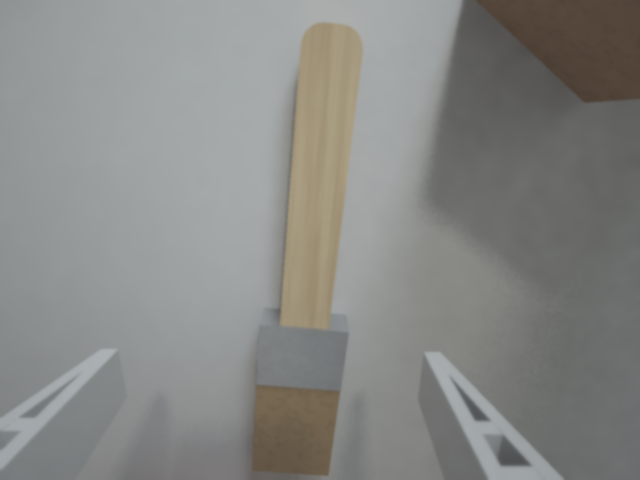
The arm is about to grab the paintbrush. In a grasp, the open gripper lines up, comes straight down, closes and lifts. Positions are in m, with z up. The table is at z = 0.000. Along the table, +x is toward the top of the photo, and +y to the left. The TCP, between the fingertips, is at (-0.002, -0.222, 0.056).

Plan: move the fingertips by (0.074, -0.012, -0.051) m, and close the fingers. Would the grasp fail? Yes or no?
No

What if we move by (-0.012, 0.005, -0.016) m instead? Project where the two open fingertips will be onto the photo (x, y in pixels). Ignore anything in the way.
(139, 374) and (385, 376)

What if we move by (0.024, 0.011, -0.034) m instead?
(128, 235) and (360, 238)
